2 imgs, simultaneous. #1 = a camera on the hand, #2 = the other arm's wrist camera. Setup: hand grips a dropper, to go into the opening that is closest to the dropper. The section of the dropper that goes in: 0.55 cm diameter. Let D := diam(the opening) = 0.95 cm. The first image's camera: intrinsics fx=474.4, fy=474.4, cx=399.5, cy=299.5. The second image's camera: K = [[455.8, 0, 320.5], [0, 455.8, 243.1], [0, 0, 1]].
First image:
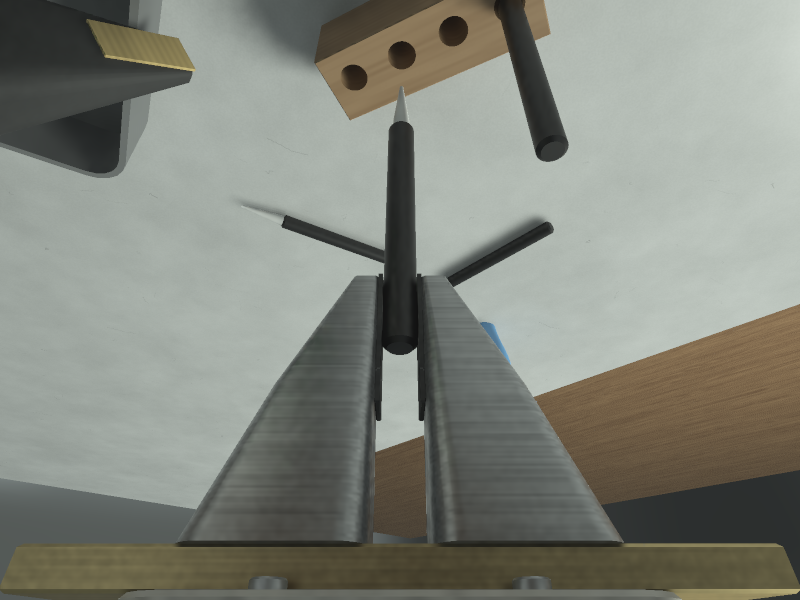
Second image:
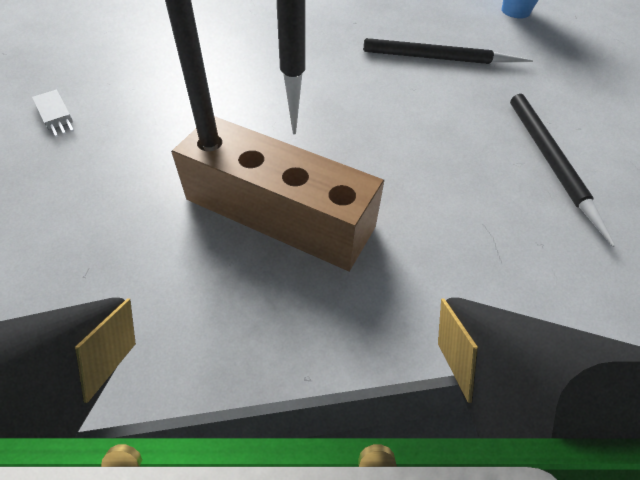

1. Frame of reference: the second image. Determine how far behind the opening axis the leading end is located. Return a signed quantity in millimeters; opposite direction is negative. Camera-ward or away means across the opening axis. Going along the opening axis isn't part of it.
0
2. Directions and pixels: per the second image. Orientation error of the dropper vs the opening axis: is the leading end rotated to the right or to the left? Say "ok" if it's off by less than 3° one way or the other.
ok
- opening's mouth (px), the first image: (401, 55)
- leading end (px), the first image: (401, 87)
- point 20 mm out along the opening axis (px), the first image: (401, 88)
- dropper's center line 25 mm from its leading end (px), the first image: (401, 136)
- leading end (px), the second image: (294, 133)
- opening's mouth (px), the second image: (295, 176)
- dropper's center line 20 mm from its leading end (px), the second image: (292, 77)
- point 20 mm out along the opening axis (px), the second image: (294, 131)
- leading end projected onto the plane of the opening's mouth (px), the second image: (295, 176)
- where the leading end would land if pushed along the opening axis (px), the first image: (401, 55)
